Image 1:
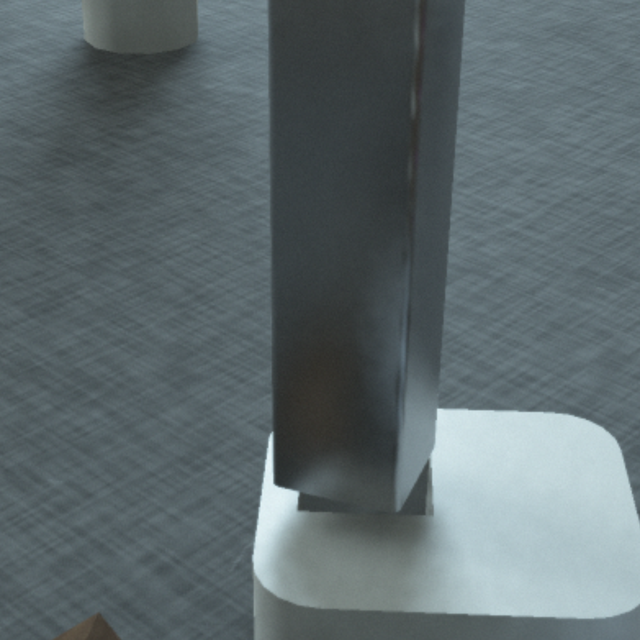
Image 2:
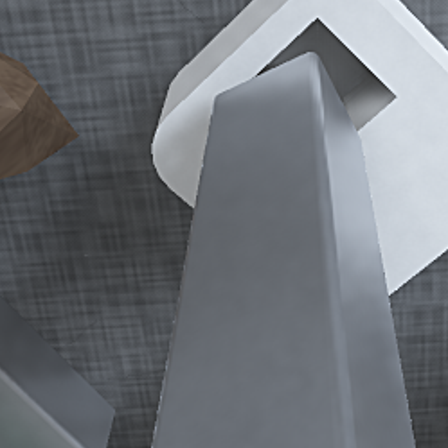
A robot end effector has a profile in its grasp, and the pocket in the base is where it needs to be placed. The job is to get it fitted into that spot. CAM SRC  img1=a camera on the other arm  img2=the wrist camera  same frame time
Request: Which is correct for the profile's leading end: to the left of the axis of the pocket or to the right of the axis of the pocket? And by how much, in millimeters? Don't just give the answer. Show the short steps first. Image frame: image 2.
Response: Tip at (288, 121), pocket at (315, 96)
Gap along the axis ≈ 5.6 mm
Pushed straight in, it lands at (288, 109)
Its miss has a component of 28.3 px to the left
Scale that way ≈ 5.57 px/mm
Offset = 28.3 / 5.57 = 5.1 mm
Final answer: 5.1 mm left

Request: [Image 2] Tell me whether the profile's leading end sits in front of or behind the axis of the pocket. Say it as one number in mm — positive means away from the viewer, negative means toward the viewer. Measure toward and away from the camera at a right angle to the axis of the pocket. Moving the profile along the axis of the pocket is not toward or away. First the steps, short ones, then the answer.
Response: Image 2: tip at (288, 121), pocket at (315, 96)
Image 1: tip at (355, 463), pocket at (366, 473)
Let g be the gap along the axis, d the offset away from image 2's camera, and s the offset to the right in image 2
s ≈ -5.1 mm
In image 2 it looks 4.0 mm out along the axis: 0.38 g + 0.92 d + 0.04 s = 4.0
In image 1 it looks 1.5 mm out along the axis: 0.82 g - 0.38 d + 0.43 s = 1.5
Solving: g = 5.6 mm, d = 2.3 mm
Final answer: 2.3

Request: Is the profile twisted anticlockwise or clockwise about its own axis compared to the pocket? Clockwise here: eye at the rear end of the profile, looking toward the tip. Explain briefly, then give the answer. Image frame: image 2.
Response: Across its tip, its midline runs from (237, 144) to (339, 98)
Matched to the pocket, that would run from (248, 157) to (329, 84)
So it's rolled about 18° clockwise
Final answer: clockwise
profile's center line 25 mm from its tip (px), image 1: (359, 318)
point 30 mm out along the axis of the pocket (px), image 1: (372, 305)
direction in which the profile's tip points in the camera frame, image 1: [-0.01, 0.84, 0.54]
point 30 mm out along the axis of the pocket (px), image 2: (321, 171)
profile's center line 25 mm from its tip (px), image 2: (288, 188)
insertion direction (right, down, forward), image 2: [-0.02, -0.44, 0.90]
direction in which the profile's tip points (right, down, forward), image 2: [-0.02, -0.44, 0.90]
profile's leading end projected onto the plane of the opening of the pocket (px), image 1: (354, 493)

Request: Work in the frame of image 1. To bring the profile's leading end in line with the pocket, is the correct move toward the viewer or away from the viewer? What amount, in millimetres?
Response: 5.3 mm away

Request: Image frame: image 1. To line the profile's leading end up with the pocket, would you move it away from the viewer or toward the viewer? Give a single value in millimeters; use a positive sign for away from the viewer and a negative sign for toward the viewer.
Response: 5.3
